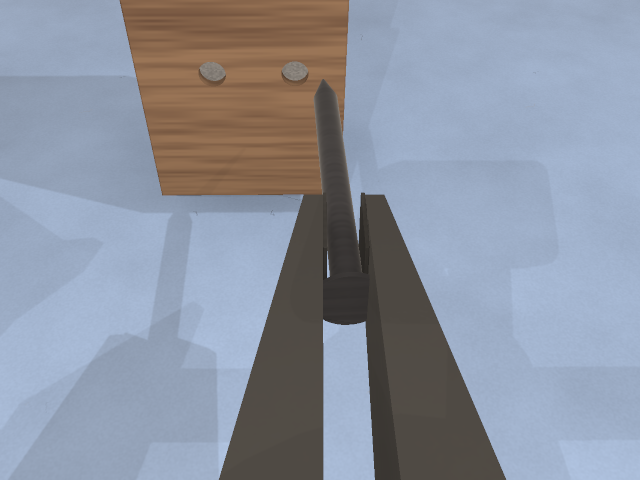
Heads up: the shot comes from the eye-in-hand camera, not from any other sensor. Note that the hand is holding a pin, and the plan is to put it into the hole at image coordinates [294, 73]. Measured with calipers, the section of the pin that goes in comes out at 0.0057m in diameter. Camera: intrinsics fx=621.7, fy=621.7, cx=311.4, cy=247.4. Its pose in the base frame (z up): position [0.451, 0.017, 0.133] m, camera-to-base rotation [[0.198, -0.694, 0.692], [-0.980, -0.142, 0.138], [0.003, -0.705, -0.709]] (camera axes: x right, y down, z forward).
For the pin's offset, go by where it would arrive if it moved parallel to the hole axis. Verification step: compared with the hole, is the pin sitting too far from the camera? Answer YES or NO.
NO
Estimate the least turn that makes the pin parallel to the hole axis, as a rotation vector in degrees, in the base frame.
[0, 0, -2]
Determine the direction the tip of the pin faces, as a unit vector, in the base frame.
[0.97, 0.24, 0.00]
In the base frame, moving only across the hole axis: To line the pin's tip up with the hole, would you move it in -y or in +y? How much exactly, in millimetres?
6.9 mm +y
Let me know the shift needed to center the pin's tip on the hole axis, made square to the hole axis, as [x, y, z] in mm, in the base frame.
[-1.5, 6.9, -2.6]
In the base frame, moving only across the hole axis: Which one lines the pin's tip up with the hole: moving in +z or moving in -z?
-z
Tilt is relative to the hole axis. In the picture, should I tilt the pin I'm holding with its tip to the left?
No
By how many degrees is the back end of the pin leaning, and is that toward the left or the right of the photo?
2.0°, toward the right.
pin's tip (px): [323, 80]
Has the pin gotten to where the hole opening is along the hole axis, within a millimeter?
no
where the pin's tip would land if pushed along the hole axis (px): [322, 64]
